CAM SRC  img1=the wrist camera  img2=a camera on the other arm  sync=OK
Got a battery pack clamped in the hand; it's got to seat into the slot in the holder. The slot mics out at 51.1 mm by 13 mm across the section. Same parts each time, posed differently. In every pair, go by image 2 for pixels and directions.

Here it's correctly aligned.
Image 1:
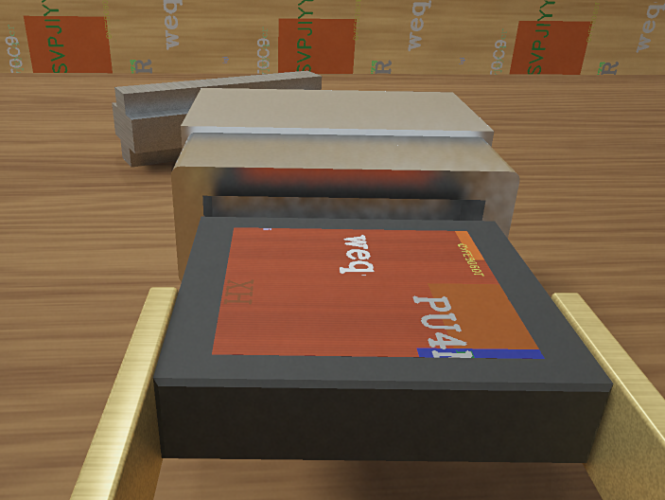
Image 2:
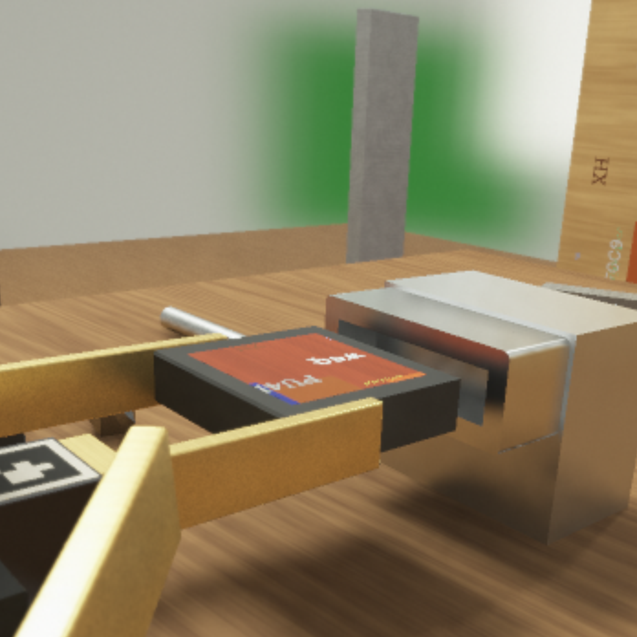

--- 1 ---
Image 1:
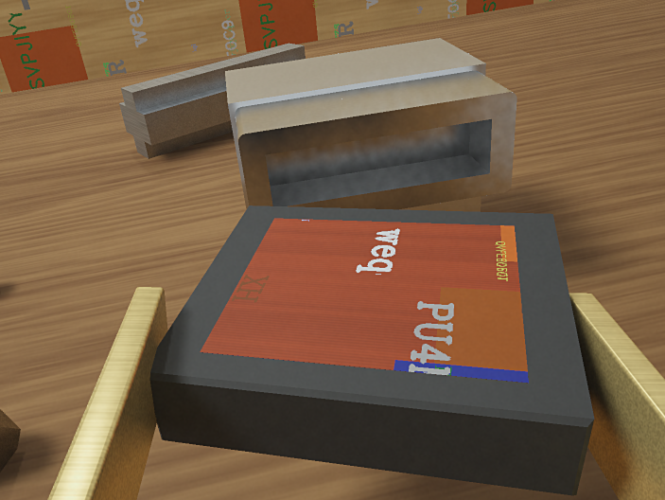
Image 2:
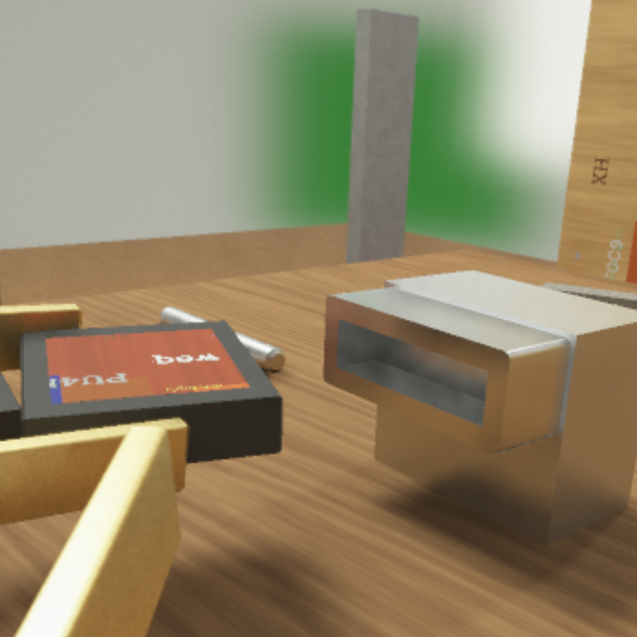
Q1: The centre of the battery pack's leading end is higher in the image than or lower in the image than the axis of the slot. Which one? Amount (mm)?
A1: Higher, 5 mm
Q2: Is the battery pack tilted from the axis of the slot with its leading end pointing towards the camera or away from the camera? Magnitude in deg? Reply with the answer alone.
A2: Towards, 19.6°
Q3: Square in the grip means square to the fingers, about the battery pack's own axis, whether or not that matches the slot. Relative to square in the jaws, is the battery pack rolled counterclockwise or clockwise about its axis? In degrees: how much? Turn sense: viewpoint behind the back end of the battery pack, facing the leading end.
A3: Counterclockwise, 6.8°
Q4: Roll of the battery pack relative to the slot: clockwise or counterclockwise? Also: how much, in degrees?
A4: Clockwise, 1.8°
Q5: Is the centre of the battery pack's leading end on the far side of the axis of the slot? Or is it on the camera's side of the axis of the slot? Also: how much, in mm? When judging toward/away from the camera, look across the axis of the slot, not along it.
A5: Far side, 6 mm

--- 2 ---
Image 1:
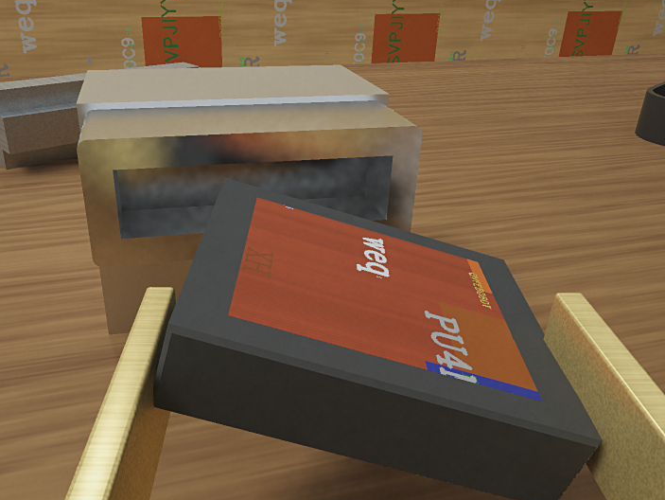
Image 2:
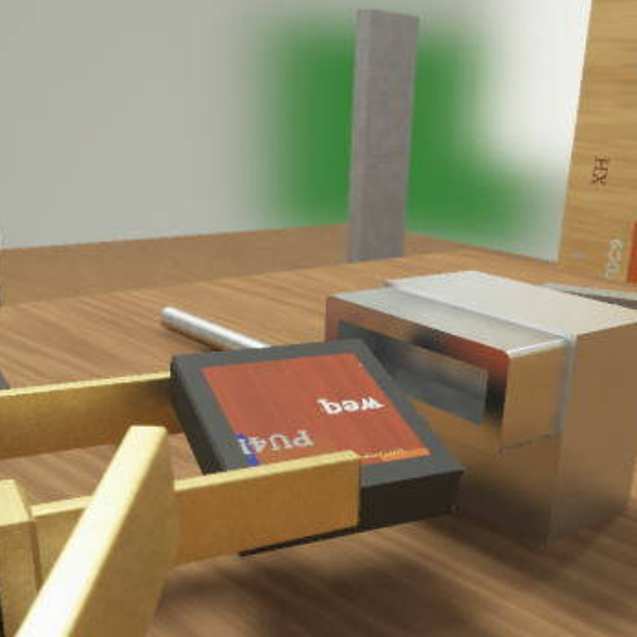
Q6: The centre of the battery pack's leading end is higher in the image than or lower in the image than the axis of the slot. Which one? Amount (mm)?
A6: Lower, 11 mm
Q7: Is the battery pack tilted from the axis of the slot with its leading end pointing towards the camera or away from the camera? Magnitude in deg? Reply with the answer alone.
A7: Towards, 14.2°
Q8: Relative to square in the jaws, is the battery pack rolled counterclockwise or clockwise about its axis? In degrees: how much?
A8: Clockwise, 15.4°
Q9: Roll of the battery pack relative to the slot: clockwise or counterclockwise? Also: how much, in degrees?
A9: Clockwise, 15.4°
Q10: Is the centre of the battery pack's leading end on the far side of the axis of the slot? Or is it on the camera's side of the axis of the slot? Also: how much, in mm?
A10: Camera's side, 11 mm

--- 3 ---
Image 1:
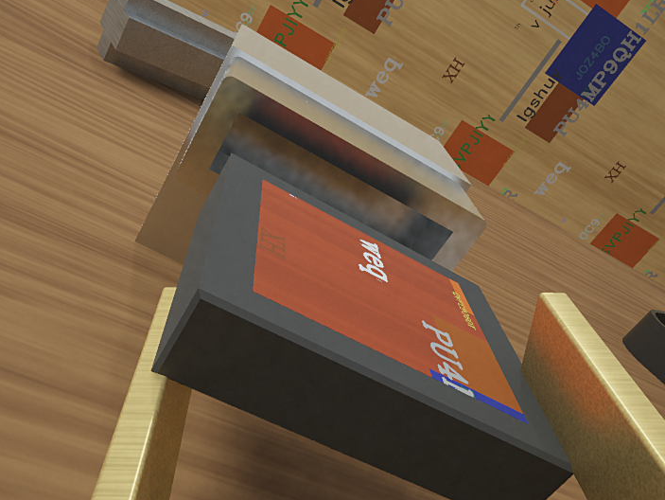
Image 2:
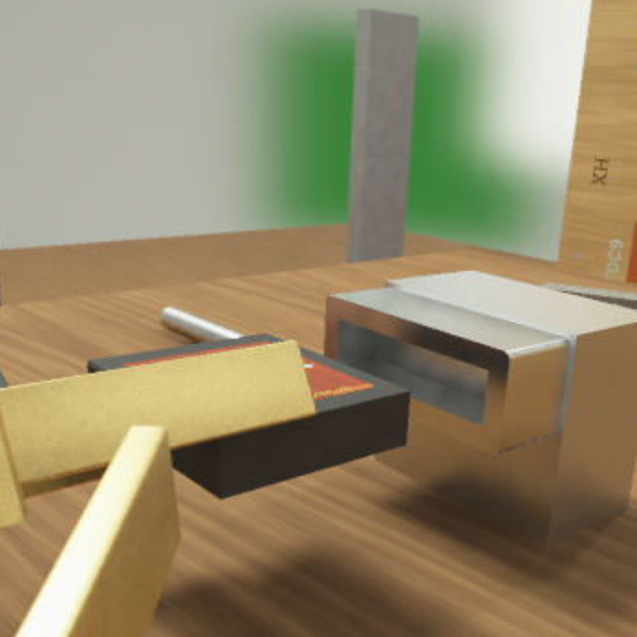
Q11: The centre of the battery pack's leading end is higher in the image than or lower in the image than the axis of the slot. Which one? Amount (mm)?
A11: 0 mm
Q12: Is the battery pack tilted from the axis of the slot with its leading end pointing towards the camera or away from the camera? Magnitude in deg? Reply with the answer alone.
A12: 0.0°
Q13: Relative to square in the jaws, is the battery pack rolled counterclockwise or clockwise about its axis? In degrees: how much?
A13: Clockwise, 28.5°
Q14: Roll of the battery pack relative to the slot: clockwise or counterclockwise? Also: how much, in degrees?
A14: 0.0°
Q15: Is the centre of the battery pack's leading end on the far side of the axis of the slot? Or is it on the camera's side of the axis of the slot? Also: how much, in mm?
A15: 0 mm

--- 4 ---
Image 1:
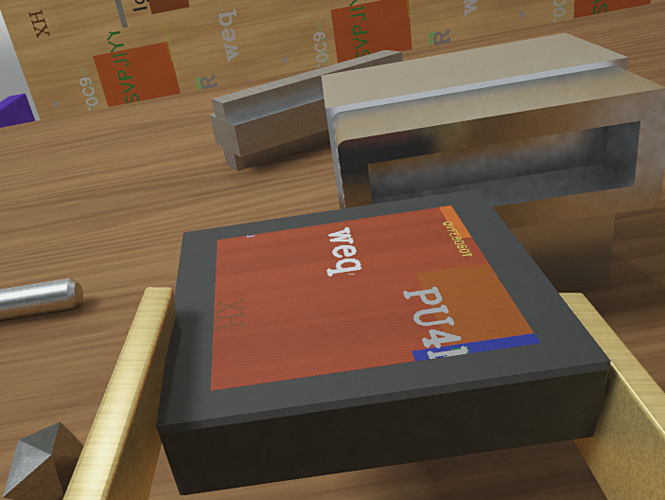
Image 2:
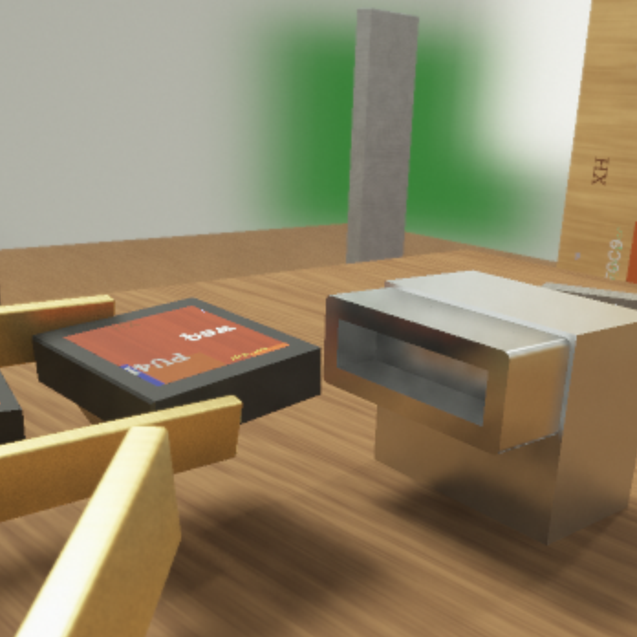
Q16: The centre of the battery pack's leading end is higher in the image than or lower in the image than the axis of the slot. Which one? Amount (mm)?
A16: Higher, 13 mm
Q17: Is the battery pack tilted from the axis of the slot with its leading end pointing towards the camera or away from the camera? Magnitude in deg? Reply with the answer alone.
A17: Away, 2.6°
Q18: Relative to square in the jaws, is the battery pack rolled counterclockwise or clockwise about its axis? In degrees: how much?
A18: Counterclockwise, 8.3°
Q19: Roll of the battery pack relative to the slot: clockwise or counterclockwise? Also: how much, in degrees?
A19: Clockwise, 2.5°
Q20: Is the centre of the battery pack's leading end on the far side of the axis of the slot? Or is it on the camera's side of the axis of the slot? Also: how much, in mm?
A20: Far side, 31 mm

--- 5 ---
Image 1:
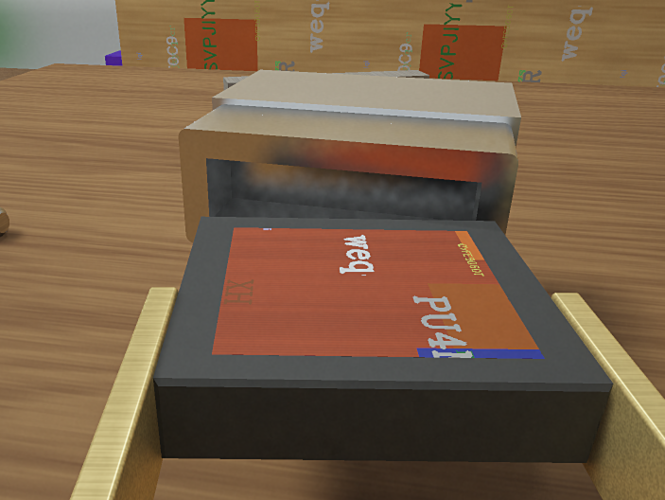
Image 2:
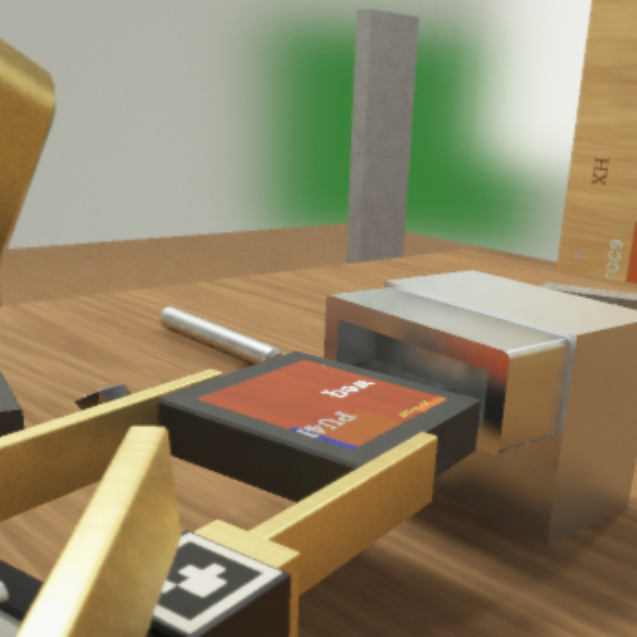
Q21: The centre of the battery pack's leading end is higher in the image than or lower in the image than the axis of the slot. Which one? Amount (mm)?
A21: Lower, 5 mm
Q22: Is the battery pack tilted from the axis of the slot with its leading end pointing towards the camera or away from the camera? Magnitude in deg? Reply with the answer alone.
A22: Away, 13.4°
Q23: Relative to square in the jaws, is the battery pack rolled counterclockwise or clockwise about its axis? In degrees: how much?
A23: 0.0°
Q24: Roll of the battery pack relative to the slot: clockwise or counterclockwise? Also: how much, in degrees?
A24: Clockwise, 0.8°
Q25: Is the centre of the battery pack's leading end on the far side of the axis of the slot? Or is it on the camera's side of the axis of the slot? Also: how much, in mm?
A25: Camera's side, 2 mm
